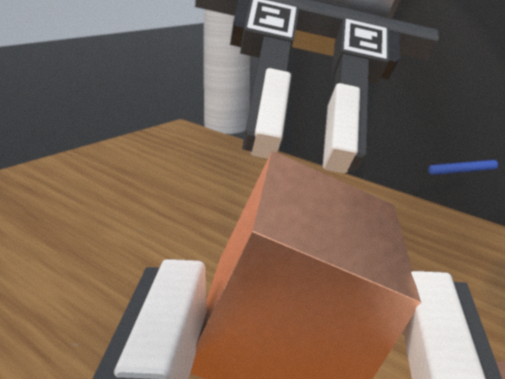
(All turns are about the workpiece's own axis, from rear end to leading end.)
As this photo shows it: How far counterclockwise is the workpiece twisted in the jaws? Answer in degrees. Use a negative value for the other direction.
-22.7
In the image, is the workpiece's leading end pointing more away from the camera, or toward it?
away
